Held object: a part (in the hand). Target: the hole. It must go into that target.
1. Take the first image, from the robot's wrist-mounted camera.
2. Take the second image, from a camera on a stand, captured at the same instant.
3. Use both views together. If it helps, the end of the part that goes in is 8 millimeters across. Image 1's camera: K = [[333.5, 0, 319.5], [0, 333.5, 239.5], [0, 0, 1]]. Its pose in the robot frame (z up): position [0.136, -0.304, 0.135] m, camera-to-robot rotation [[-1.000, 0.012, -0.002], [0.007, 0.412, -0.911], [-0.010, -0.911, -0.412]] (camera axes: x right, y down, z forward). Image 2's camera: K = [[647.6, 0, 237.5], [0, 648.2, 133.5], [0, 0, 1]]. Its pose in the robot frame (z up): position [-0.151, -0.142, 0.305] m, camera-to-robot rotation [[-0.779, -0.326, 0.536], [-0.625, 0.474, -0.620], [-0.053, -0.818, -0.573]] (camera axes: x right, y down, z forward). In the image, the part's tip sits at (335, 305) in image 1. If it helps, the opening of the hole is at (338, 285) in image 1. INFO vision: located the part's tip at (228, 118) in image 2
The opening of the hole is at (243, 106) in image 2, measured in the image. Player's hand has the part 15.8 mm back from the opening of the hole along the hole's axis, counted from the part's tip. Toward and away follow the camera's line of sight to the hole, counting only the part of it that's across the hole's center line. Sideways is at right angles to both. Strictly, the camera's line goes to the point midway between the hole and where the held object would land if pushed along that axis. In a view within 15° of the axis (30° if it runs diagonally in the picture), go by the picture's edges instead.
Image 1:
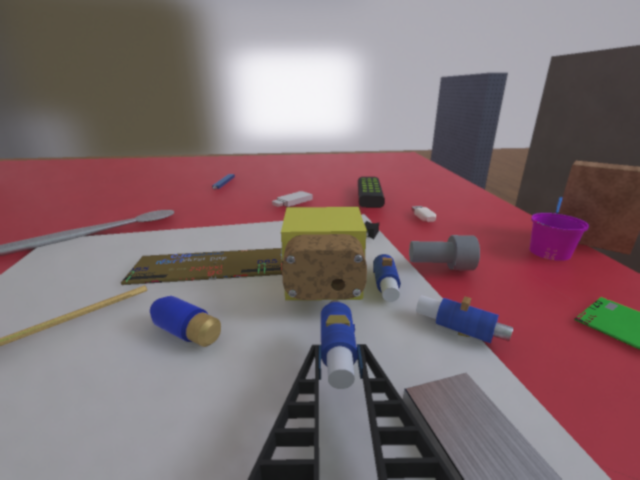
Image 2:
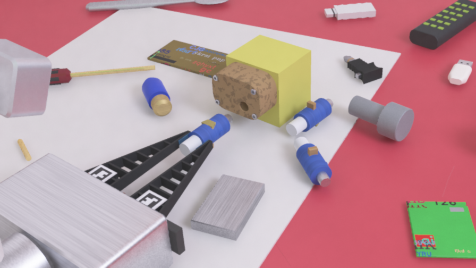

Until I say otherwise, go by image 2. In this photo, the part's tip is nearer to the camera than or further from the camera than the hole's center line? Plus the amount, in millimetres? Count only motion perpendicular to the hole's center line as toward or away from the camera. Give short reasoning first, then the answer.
Image 2: tip at (228, 118), hole at (243, 106)
Image 1: tip at (335, 305), hole at (338, 285)
Let g be the gap along the axis, d the offset away from image 2's camera, and s the offset downward in image 2
s ≈ 0.5 mm
In image 2 it looks 14.6 mm out along the axis: 0.76 g + 0.64 d = 14.6
In image 1 it looks -2.8 mm across the axis (right is positive): -0.78 d + 0.63 s = -2.8
Solving: g = 15.8 mm, d = 4.0 mm
Answer: 4.0 mm further

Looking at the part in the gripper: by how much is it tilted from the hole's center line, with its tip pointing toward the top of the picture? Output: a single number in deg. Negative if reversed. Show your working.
Tip at (228, 118)
50 mm back along its center line: (185, 149)
If it were straight, that would be at (185, 149)
The difference has a component of 0.0 px toward the bottom of the picture
At about 1.38 px/mm, that's 0.0 / 1.38 = 0.0 mm
Its tail end leans asin(0.0 / 50) = 0° that way
Answer: 0

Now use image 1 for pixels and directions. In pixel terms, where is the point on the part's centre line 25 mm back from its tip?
(337, 336)

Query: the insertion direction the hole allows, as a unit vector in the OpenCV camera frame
[-0.01, -0.41, 0.91]

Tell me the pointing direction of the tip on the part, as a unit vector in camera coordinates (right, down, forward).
[-0.01, -0.41, 0.91]

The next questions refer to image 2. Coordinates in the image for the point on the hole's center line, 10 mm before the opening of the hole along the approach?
(235, 112)

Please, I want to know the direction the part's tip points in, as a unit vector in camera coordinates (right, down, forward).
[0.63, -0.47, 0.62]

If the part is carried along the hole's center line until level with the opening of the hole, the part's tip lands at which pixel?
(241, 109)

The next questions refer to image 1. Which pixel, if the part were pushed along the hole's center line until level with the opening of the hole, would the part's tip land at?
(333, 289)

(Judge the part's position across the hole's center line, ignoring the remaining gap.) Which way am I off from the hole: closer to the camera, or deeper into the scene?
Deeper into the scene.
